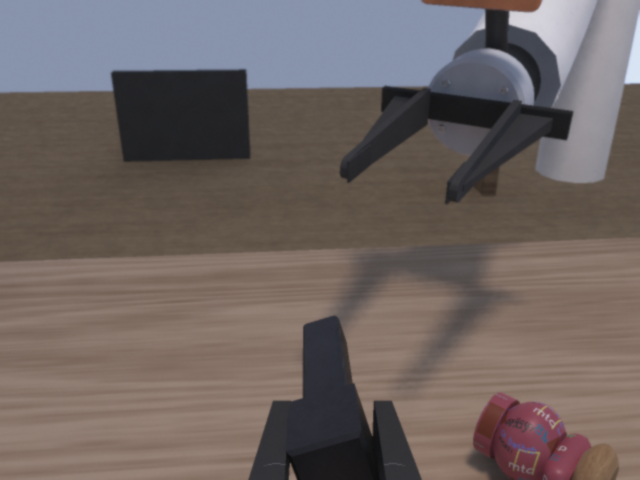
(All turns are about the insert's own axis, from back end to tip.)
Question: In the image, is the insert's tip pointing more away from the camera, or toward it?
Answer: away
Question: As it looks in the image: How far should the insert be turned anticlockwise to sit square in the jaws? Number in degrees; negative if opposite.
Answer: -17
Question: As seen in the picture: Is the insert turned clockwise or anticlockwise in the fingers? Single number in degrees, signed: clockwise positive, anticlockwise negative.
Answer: -17
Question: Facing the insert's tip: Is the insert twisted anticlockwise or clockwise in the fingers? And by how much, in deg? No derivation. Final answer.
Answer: clockwise, 17°
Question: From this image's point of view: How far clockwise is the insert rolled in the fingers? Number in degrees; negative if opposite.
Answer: -17
